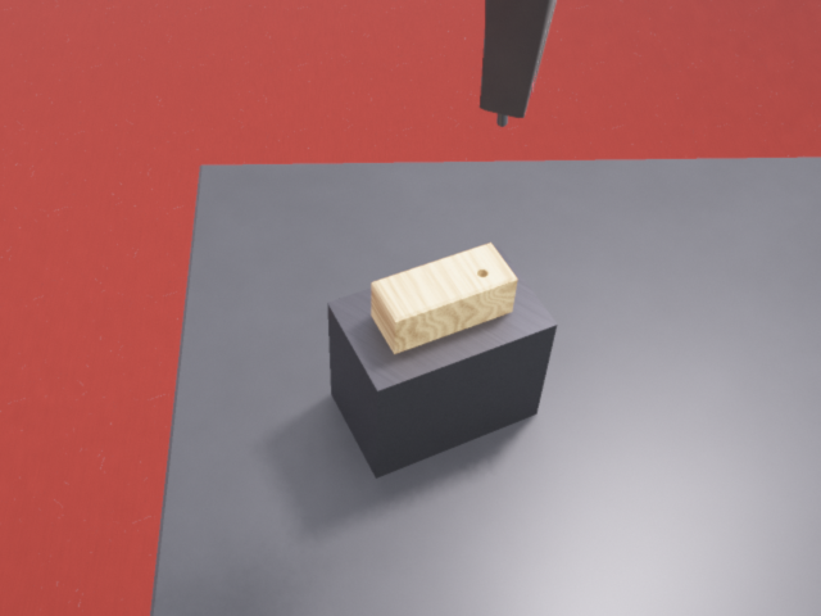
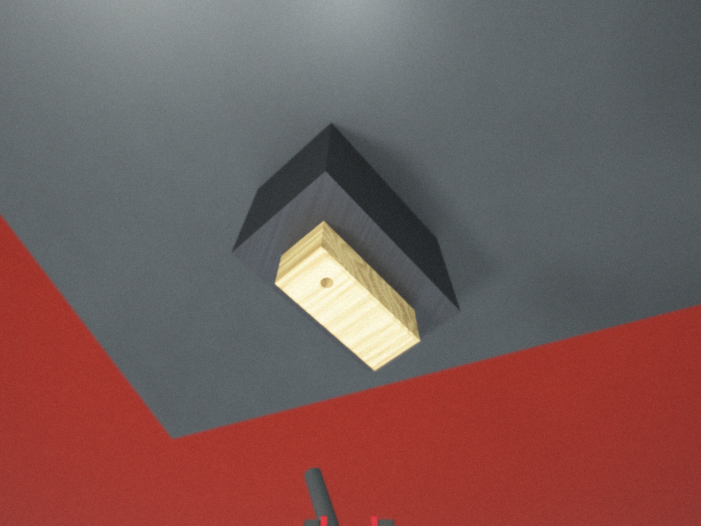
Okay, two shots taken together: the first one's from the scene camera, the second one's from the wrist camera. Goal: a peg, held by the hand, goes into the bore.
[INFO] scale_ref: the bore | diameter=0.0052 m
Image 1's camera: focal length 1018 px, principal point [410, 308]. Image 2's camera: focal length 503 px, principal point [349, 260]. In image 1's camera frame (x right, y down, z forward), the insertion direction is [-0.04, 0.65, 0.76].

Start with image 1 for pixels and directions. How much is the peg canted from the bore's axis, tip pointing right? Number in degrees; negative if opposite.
3
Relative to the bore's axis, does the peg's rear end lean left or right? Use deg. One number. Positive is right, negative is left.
-3
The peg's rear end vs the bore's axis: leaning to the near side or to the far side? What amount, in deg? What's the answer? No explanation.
near side, 19 degrees
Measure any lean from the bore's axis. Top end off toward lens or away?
toward
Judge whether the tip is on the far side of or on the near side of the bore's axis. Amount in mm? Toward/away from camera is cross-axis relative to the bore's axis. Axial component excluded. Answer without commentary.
0 mm
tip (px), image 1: [502, 122]
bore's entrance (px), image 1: [482, 272]
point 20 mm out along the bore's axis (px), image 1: [486, 242]
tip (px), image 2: [312, 473]
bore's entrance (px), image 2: [326, 283]
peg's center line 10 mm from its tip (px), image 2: [323, 508]
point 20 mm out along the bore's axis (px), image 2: [324, 313]
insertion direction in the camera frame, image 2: [0.00, -0.50, 0.86]
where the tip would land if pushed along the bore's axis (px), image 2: [326, 284]
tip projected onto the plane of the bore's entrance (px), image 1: [482, 272]
